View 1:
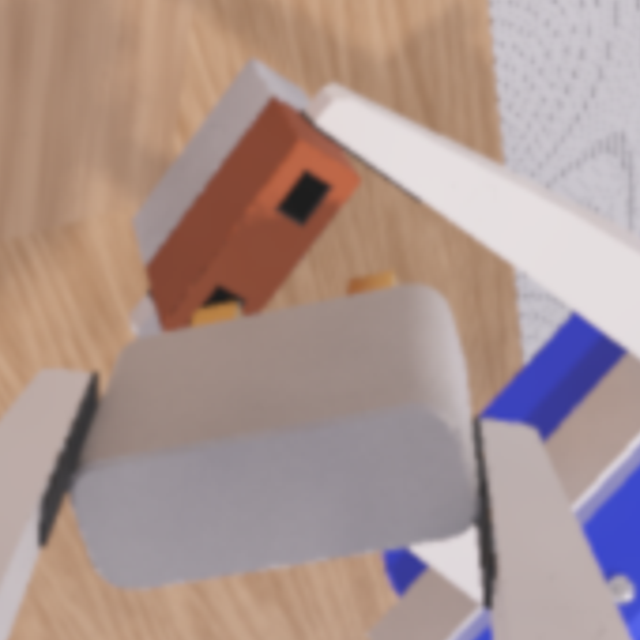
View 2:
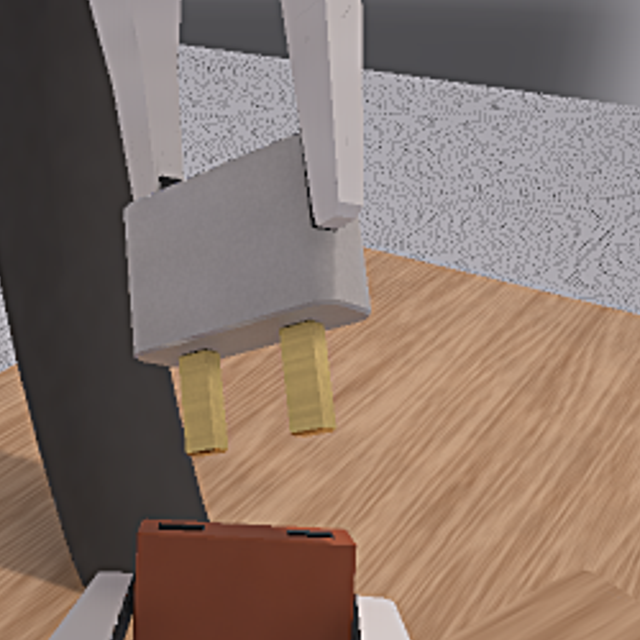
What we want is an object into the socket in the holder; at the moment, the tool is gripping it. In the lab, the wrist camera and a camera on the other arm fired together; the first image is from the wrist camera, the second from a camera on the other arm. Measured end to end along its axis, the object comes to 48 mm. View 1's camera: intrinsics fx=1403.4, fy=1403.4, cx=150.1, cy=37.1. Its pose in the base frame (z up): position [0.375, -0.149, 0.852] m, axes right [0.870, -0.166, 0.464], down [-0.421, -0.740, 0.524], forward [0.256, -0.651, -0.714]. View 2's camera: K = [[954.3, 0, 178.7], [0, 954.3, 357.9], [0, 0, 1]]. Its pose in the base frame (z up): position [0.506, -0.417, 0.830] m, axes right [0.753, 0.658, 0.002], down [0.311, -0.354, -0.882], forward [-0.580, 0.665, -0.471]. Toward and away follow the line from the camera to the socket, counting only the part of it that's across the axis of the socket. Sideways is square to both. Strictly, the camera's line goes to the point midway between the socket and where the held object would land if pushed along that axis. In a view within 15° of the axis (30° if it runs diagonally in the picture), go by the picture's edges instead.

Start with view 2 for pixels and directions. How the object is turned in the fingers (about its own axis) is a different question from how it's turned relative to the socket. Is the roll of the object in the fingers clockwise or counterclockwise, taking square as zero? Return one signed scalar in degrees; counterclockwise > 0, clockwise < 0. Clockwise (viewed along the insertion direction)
19
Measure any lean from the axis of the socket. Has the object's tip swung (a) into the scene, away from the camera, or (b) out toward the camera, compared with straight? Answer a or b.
b
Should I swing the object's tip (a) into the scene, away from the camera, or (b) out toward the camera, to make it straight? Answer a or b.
a
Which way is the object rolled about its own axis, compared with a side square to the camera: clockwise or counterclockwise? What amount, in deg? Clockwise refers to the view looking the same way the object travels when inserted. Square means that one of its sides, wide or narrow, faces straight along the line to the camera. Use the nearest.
Clockwise, 35 deg
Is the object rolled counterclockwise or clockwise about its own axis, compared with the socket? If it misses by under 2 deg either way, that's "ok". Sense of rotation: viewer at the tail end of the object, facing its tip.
Clockwise
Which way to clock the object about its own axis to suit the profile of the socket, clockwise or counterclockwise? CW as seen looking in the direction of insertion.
Counterclockwise
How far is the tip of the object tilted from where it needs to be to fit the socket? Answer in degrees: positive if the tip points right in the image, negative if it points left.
+8°
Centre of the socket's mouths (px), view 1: (260,255)
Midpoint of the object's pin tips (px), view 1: (296,301)
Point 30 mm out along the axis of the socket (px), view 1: (306,361)
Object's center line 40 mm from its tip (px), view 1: (274,462)
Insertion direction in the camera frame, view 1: [-0.12, -0.31, 0.94]
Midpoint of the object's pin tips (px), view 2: (258,444)
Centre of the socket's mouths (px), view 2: (245,530)
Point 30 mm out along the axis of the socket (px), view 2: (253,355)
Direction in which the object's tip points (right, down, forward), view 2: [0.08, 0.97, -0.23]
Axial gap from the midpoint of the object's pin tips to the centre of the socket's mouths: 15.0 mm
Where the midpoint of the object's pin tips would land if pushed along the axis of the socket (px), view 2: (254,532)
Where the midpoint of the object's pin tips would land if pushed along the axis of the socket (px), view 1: (274,253)
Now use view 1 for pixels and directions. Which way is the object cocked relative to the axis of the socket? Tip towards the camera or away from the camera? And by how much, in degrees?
Away, 9 deg
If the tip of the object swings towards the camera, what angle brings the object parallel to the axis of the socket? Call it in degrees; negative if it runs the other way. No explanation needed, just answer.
9
